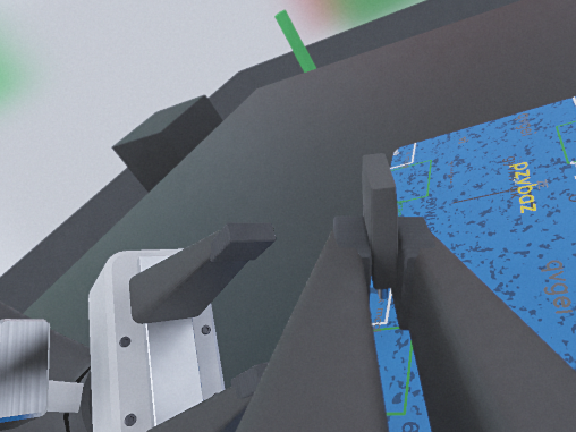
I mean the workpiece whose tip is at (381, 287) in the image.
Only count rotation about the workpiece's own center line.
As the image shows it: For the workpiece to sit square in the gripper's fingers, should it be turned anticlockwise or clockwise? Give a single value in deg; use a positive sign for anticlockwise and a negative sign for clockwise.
-4

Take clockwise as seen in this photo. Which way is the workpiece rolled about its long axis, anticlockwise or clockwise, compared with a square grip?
Anticlockwise
